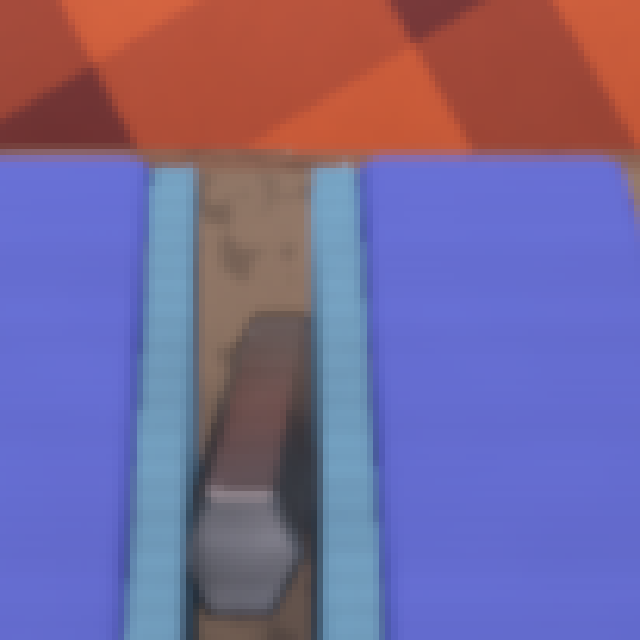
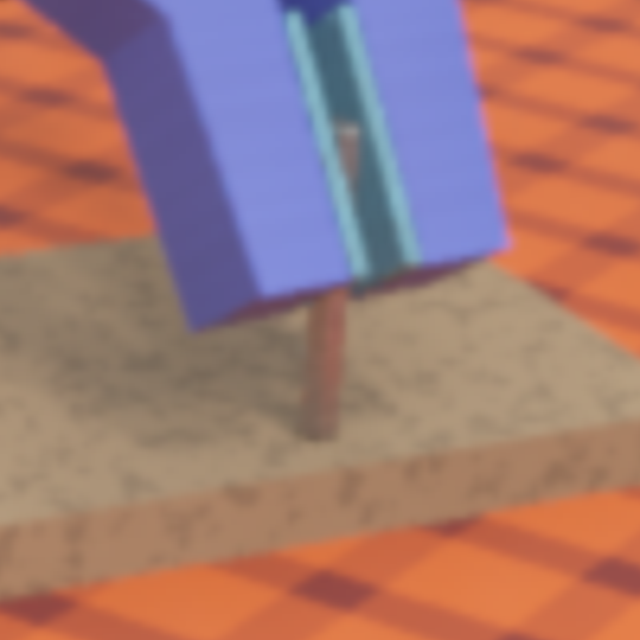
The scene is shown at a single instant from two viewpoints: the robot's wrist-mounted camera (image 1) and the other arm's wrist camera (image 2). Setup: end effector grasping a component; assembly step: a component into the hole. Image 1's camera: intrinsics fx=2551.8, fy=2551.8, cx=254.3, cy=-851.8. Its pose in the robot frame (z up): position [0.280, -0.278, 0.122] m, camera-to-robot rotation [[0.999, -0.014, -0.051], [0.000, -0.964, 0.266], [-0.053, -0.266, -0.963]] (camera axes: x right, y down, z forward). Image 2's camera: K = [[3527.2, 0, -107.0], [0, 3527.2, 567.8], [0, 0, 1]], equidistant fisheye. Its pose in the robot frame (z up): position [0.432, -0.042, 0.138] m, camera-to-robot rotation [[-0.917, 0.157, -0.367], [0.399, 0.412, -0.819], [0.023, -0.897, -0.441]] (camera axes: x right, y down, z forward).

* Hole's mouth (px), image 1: (280, 361)
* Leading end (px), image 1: (279, 361)
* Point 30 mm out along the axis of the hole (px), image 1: (236, 554)
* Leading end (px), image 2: (318, 432)
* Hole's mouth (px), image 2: (317, 434)
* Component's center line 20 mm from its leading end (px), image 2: (333, 230)
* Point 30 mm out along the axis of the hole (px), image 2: (341, 127)
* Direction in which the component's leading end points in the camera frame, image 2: [-0.02, 0.90, 0.44]
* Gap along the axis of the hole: 0.2 mm
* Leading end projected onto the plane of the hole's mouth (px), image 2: (318, 434)
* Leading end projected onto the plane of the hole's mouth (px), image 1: (279, 360)
